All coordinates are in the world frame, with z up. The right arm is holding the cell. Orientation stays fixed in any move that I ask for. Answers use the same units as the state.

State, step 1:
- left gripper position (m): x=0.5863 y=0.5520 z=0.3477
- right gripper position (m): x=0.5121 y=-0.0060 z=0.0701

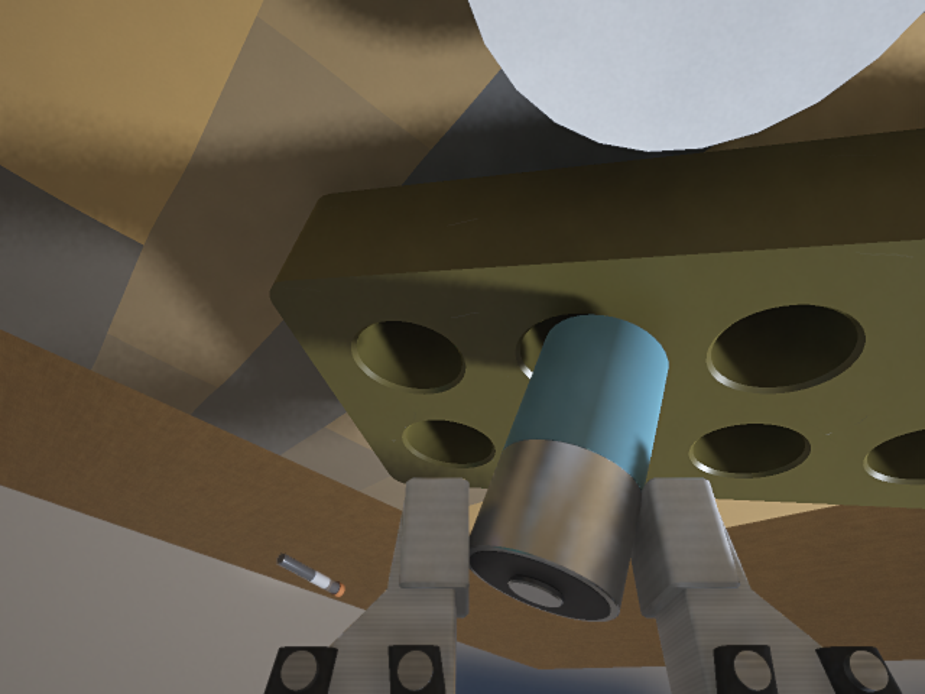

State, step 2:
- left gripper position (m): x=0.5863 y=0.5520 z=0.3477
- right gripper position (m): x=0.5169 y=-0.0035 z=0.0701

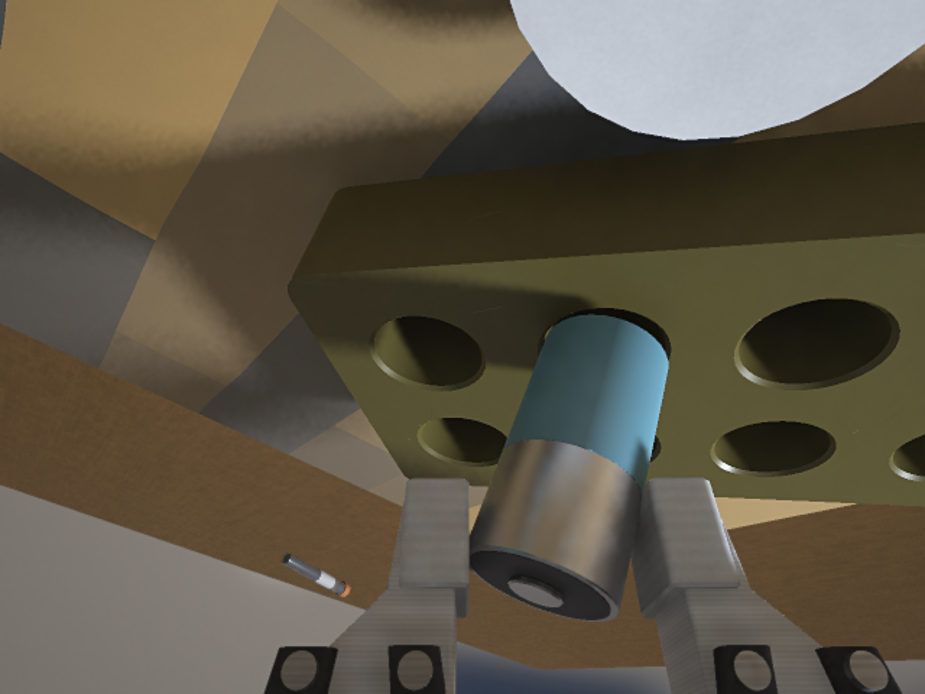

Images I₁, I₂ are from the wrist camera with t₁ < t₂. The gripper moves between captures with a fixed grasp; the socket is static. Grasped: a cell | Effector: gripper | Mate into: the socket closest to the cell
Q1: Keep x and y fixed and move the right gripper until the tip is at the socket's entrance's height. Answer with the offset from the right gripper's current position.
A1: x=0.0000 y=0.0000 z=-0.0042
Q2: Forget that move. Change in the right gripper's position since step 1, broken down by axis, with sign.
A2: x=0.0048 y=0.0025 z=0.0000
